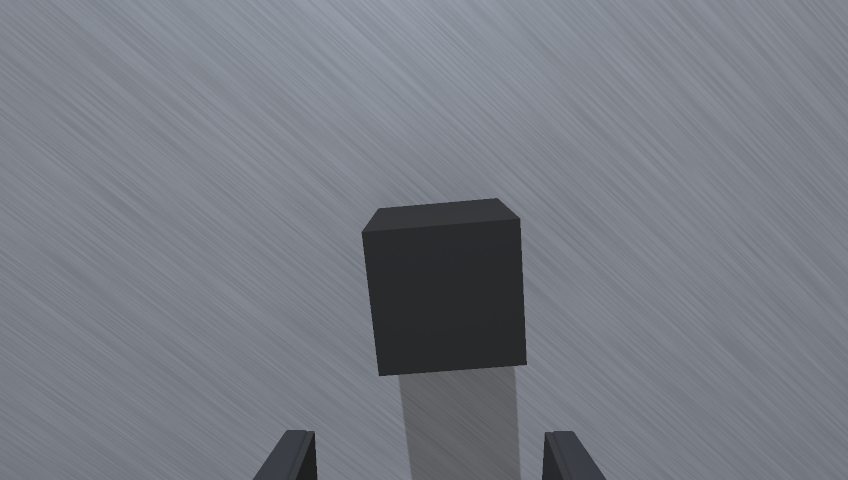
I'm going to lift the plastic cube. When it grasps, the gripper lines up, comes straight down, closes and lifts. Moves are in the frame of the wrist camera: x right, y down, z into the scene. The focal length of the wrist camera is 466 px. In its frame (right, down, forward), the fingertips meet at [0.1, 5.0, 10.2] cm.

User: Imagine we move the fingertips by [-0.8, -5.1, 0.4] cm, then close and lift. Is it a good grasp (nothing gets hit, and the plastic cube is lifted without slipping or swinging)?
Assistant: No

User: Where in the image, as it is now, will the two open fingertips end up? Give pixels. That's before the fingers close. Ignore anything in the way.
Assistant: [285, 235] and [500, 235]

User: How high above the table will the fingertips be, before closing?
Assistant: 3.3 cm
